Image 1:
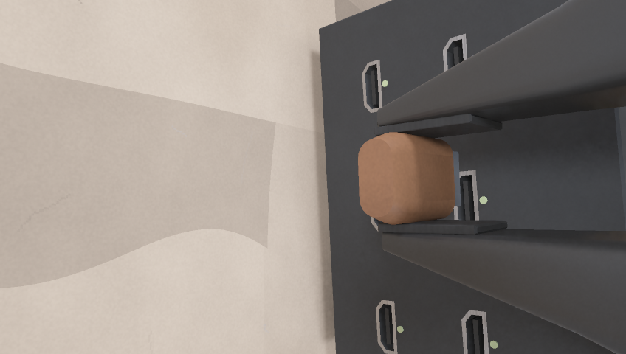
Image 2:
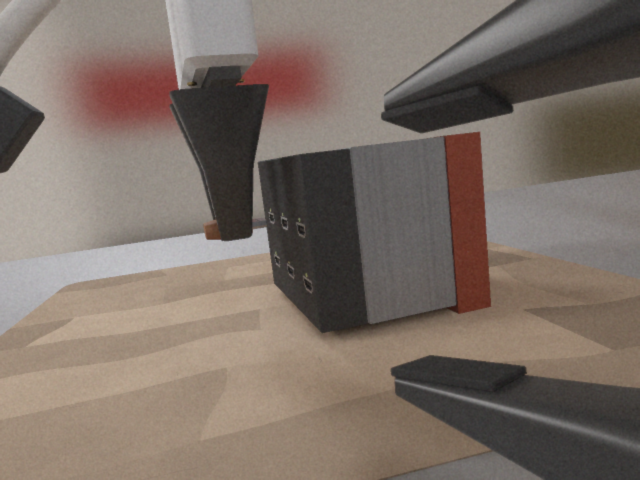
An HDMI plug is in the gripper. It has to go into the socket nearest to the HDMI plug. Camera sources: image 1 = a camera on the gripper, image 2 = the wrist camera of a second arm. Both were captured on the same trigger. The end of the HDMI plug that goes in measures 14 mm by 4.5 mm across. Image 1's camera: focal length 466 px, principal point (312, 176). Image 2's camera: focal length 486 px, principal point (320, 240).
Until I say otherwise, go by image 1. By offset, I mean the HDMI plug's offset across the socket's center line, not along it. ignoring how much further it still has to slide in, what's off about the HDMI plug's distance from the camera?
it's too close

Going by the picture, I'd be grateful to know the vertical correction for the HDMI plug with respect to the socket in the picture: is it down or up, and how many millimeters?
Down, 5.9 mm

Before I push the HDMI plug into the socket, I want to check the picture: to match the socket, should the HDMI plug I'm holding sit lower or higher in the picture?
lower

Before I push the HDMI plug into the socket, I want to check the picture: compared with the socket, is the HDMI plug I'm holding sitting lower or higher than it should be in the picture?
higher
